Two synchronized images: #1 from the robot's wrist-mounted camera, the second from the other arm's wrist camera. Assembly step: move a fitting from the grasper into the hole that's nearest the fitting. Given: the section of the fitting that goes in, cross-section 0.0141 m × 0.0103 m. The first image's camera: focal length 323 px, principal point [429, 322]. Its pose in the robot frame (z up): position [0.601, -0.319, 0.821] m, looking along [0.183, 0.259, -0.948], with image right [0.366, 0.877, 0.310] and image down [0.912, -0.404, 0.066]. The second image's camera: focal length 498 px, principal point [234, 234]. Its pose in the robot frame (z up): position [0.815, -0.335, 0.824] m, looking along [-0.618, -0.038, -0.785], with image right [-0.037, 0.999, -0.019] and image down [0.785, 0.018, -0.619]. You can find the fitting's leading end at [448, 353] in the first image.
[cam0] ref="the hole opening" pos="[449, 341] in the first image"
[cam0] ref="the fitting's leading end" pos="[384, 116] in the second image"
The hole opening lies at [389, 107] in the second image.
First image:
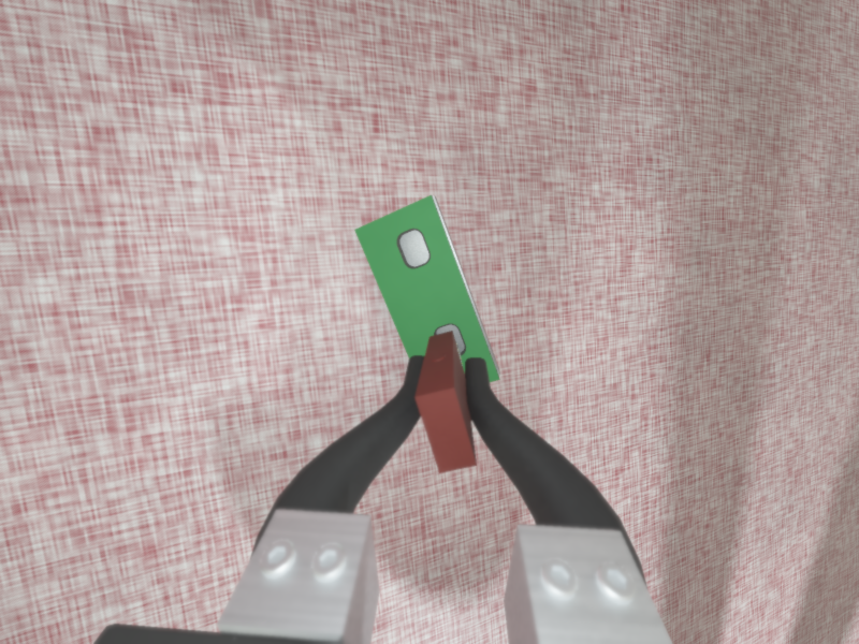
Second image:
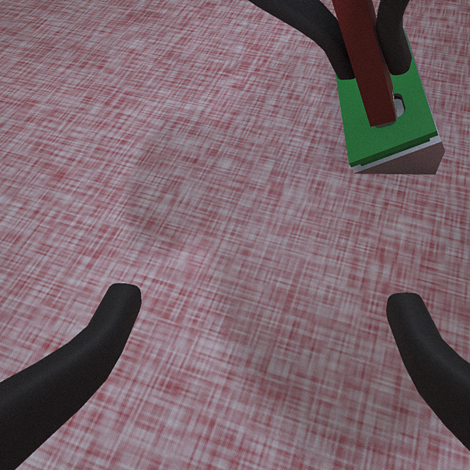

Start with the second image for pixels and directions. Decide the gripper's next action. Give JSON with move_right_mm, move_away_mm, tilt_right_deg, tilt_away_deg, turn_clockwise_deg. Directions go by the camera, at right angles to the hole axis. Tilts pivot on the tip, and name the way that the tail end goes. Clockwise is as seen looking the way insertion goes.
{"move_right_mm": 3.2, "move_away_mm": 4.5, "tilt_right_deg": -7, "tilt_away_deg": 1, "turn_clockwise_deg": -5}
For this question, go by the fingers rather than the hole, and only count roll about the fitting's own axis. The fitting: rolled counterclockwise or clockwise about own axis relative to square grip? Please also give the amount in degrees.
17 degrees counterclockwise
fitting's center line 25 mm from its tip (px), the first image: [447, 375]
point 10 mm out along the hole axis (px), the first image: [447, 349]
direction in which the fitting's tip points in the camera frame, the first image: [0.06, -0.22, 0.97]
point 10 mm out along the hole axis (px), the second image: [382, 90]
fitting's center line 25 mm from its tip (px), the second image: [371, 68]
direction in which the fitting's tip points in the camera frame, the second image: [0.41, 0.57, 0.71]
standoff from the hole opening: 0.7 mm
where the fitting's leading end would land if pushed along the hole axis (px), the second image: [385, 117]
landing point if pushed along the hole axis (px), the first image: [448, 353]
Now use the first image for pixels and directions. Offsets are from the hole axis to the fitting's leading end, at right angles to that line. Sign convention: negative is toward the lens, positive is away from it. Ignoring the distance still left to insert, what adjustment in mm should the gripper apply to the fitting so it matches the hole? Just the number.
-5.4
